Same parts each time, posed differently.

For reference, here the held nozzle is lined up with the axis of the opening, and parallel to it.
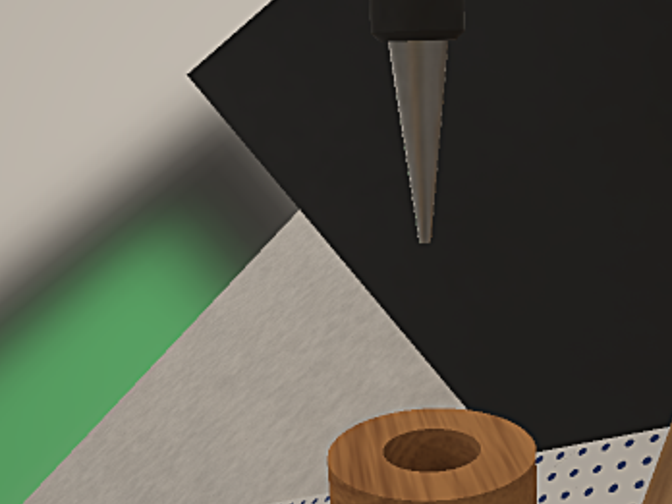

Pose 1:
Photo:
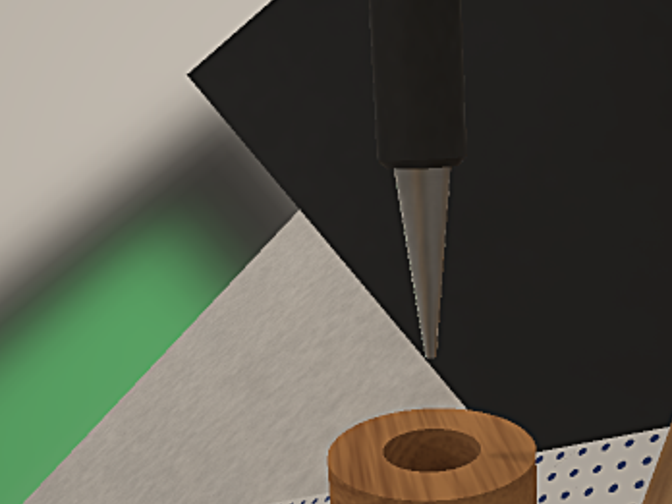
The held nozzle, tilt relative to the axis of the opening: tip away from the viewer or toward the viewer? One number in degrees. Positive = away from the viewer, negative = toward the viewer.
-5
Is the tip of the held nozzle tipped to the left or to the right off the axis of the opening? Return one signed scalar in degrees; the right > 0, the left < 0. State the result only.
+1
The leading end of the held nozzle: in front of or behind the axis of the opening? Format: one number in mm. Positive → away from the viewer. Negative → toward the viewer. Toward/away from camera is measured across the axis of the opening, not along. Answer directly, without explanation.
0.0
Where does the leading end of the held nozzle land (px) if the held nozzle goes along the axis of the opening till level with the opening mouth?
(433, 449)
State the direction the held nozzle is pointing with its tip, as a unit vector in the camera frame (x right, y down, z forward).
[0.04, 0.99, 0.15]

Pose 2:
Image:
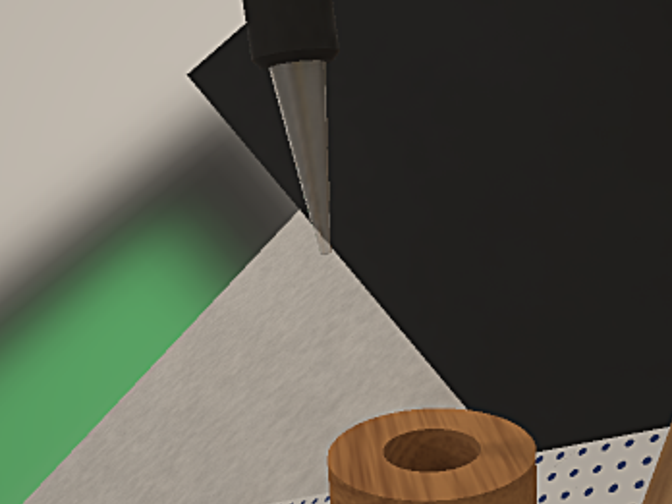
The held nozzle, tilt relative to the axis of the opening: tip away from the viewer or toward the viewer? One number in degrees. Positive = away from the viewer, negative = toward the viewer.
-7
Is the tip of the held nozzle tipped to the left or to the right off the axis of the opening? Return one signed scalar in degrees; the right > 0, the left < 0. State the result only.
+5
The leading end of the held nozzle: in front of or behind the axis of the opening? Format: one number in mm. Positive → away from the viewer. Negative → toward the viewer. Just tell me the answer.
+5.2
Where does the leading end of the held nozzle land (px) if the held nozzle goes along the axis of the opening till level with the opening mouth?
(336, 437)
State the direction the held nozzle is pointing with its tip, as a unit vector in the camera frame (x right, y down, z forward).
[0.13, 0.98, 0.11]

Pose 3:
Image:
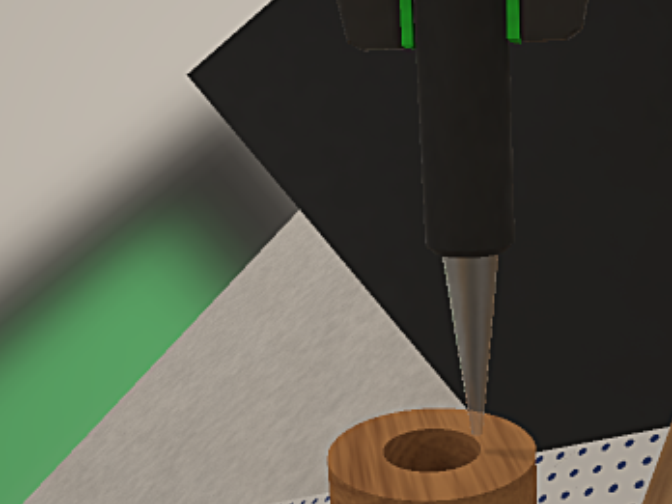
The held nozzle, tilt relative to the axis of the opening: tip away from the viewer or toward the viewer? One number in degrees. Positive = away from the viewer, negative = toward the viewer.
-2
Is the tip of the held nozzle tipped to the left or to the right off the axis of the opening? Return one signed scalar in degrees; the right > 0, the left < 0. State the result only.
+1
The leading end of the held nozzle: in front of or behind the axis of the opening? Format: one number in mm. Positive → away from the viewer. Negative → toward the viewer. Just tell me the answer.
-0.6
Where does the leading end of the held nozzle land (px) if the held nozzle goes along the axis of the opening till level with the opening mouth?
(477, 450)
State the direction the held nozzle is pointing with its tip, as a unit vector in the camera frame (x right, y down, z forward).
[0.04, 0.98, 0.20]

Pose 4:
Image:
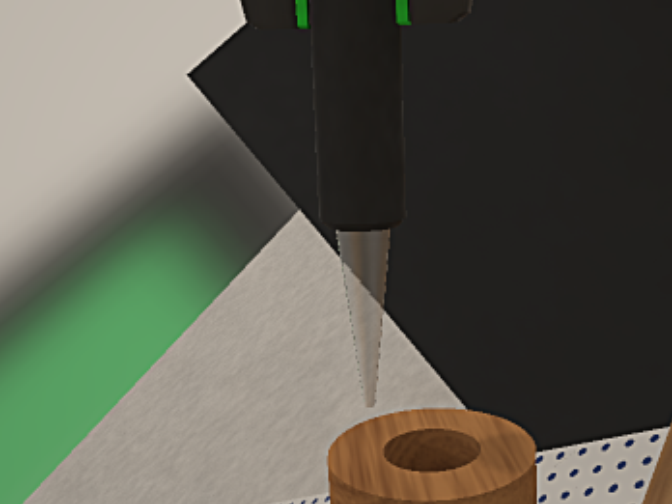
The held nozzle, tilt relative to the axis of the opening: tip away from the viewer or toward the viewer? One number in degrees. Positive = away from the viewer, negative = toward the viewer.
-3
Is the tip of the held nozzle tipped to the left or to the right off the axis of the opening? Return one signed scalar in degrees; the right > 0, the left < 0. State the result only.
-1
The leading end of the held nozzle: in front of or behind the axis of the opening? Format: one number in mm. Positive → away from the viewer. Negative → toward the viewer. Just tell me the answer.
+3.1
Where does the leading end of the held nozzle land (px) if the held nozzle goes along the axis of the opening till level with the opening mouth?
(371, 441)
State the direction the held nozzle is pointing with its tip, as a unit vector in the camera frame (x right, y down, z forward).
[0.02, 0.98, 0.19]
